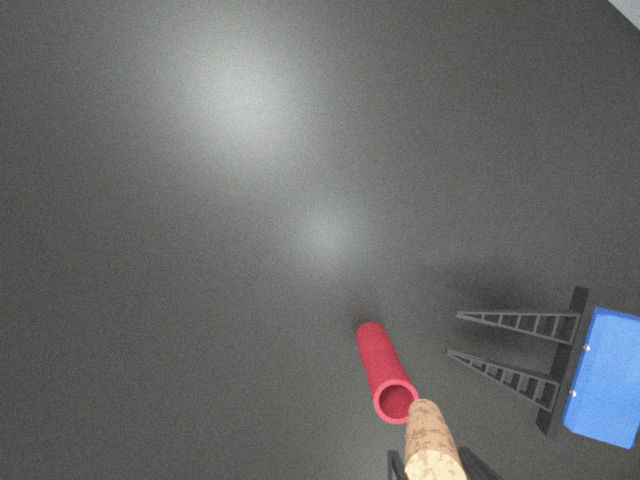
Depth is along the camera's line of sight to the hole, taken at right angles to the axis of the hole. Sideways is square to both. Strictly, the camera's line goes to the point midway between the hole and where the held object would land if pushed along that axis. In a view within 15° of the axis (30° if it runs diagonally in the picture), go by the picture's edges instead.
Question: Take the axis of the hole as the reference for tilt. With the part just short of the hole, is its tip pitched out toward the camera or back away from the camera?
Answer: Back away from the camera

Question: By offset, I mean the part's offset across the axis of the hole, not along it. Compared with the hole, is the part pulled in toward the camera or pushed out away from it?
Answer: Pulled in

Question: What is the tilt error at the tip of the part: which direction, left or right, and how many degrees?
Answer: Right, 10°

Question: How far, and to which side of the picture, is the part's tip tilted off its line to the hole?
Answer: 10° to the right

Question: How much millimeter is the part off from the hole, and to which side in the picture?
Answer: 11.7 mm to the right

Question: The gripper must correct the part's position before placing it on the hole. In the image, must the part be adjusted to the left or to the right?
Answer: To the left
